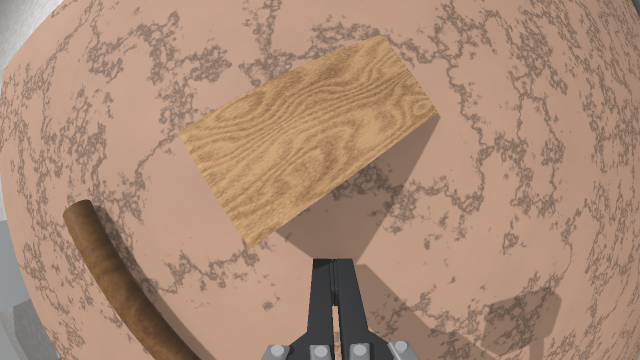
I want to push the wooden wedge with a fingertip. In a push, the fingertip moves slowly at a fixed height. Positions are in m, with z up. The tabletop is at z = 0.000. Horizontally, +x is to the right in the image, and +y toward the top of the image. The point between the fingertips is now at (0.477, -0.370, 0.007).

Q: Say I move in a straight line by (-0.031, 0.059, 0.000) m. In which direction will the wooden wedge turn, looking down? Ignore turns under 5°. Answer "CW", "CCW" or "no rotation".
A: CW

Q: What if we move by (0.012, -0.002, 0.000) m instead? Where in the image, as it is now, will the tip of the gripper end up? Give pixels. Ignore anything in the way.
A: (354, 271)

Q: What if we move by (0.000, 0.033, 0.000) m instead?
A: (332, 204)
